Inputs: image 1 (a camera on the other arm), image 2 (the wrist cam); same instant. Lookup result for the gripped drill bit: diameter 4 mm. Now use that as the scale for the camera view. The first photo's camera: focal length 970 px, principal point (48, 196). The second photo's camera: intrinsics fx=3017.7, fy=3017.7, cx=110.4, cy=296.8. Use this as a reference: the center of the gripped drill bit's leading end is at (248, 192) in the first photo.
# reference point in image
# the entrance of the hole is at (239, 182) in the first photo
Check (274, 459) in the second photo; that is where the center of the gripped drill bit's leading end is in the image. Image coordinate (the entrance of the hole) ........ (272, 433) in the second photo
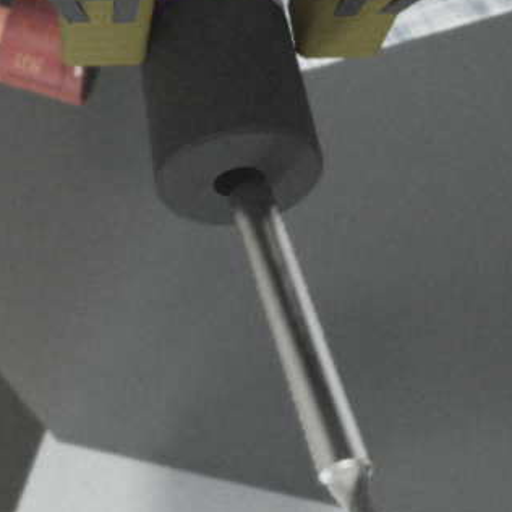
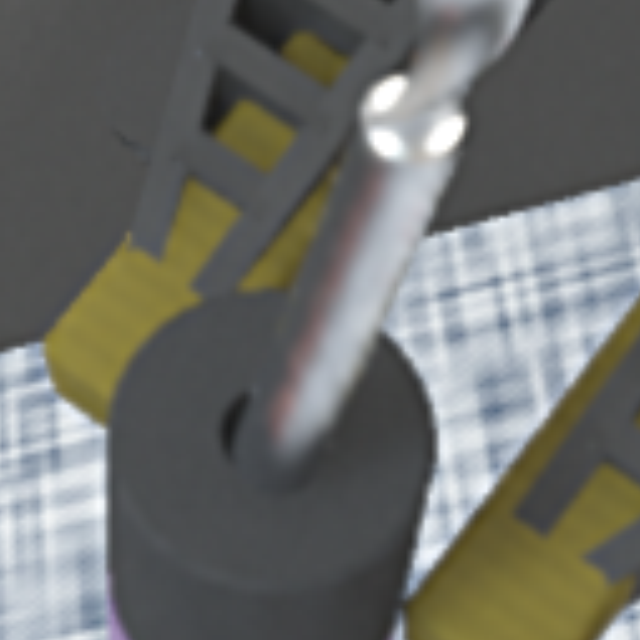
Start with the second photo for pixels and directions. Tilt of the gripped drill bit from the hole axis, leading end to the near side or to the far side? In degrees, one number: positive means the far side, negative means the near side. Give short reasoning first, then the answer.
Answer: If it were straight, the gripped drill bit would be seen about 24° from end-on
It's seen about 30° from end-on
Its tail end leans 30 - 24 = 6° to the far side, so its leading end points to the near side
Final answer: -6
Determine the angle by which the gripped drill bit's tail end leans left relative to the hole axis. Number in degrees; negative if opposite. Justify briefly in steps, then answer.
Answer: Leading end at (274, 459)
30 mm back along its center line: (430, 85)
If it were straight, that would be at (311, 129)
The difference has a component of 113.7 px right
At about 27.66 px/mm, that's 113.7 / 27.66 = 4.1 mm
Its tail end leans asin(4.1 / 30) = 8° that way, so its leading end points left
Final answer: -8
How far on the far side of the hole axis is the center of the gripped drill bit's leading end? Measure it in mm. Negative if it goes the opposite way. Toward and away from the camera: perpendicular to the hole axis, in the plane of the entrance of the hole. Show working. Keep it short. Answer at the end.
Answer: The second photo: leading end at (274, 459), hole at (272, 433)
The first photo: leading end at (248, 192), hole at (239, 182)
Let g be the gap along the axis, d the offset away from the second photo's camera, and s the offset to the right in the second photo
s ≈ 0.2 mm
In the second photo it looks -1.2 mm out along the axis: 0.41 g + 0.91 d = -1.2
In the first photo it looks 1.1 mm out along the axis: 0.83 g - 0.54 d - 0.15 s = 1.1
Solving: g = 0.4 mm, d = -1.5 mm
Final answer: -1.5
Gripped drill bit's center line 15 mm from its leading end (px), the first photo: (295, 327)
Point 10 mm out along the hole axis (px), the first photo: (257, 278)
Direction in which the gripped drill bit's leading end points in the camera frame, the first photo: [-0.12, -0.73, 0.68]
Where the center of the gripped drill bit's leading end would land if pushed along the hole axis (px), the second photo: (273, 463)
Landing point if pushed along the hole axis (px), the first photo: (247, 189)
